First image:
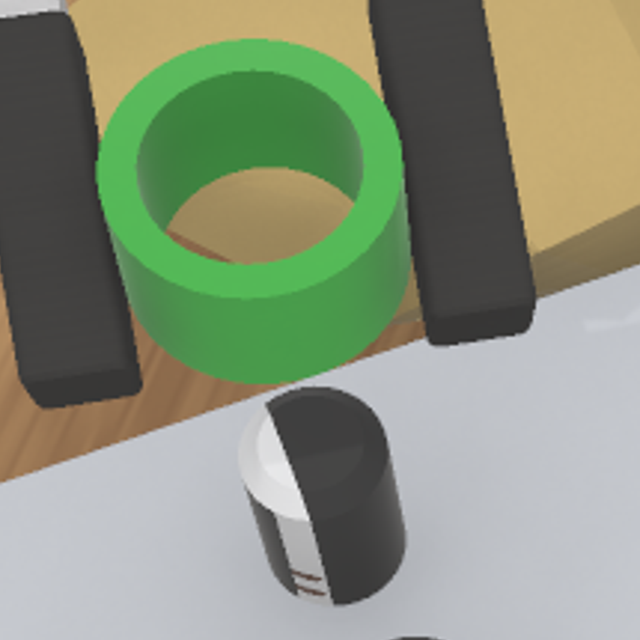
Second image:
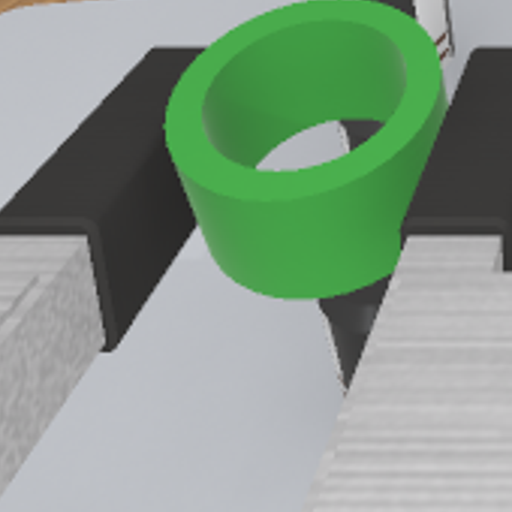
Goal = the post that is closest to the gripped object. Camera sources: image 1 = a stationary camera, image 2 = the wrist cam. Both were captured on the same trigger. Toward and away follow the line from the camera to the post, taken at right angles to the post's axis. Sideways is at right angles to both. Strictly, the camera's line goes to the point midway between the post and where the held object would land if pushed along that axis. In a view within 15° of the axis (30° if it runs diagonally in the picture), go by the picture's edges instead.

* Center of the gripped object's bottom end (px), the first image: (267, 259)
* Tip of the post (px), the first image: (310, 442)
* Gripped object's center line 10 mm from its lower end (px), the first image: (255, 195)
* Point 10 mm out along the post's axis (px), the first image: (297, 391)
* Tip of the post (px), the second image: (376, 267)
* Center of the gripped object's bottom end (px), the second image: (334, 190)
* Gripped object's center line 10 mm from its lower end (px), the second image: (315, 122)
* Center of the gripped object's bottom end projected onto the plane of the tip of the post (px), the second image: (364, 319)
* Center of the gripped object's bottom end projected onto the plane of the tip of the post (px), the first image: (298, 381)
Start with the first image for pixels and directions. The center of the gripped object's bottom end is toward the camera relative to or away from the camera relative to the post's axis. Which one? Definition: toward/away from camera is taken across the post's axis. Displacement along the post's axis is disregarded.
Away
